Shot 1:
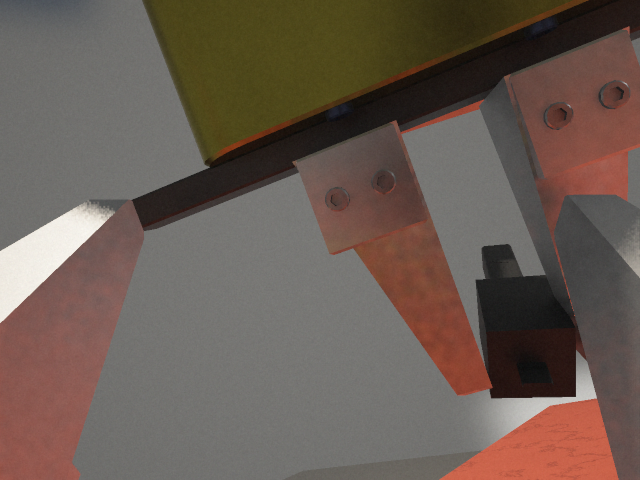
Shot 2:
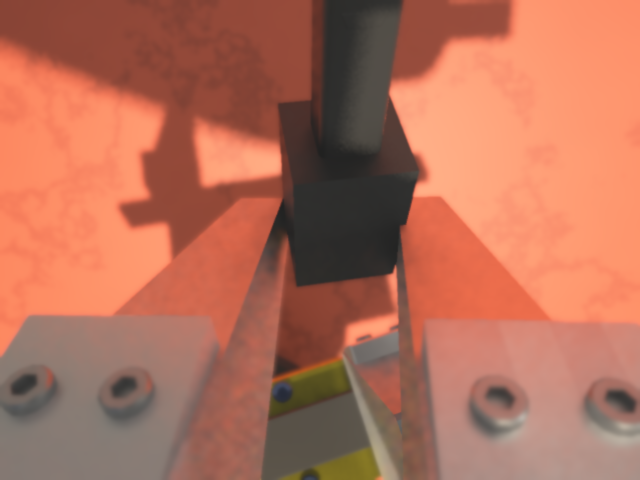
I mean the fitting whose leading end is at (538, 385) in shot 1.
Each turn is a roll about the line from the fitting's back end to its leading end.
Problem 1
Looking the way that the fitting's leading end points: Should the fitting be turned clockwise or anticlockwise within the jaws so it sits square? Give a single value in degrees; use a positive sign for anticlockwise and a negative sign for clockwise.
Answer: -13
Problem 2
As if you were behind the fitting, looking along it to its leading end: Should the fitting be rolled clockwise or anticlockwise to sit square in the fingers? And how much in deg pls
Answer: 13° clockwise
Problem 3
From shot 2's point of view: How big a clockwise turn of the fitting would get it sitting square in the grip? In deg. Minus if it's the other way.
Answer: 13
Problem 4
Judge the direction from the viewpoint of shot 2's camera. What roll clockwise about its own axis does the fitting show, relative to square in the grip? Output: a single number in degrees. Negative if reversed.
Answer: -13
